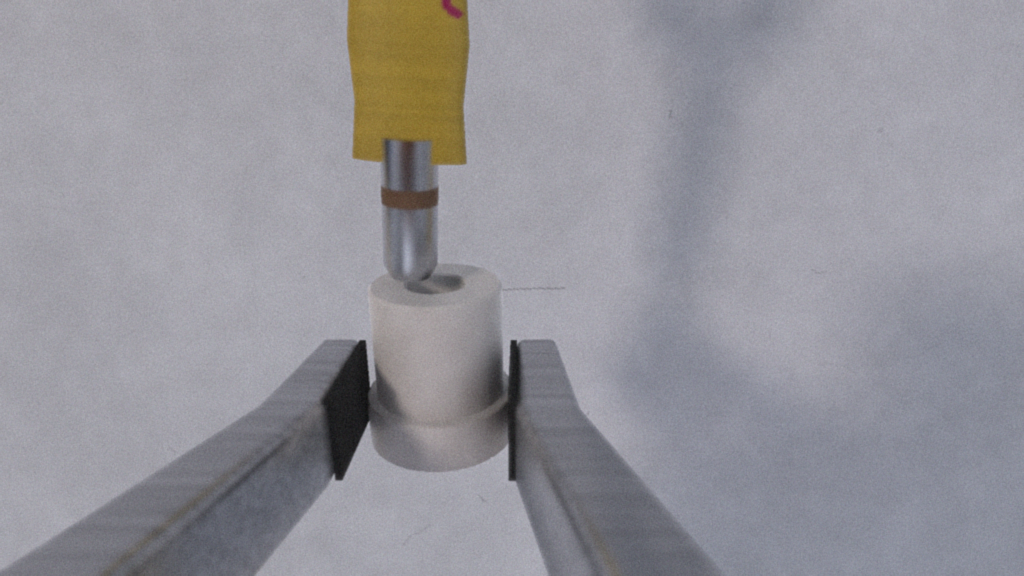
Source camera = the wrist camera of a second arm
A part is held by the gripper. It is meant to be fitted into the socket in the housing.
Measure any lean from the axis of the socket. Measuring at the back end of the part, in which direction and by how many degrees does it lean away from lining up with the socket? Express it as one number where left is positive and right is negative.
-3.0°

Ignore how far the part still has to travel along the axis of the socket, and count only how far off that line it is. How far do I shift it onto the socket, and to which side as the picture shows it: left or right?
3.3 mm to the right

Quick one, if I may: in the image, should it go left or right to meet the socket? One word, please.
right

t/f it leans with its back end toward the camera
true

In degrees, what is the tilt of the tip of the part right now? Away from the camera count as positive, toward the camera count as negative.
+2.9°

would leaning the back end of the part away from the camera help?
yes

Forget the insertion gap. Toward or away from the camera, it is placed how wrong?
Too much toward the camera

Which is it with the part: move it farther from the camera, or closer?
Move it farther from the camera, 1.4 mm.
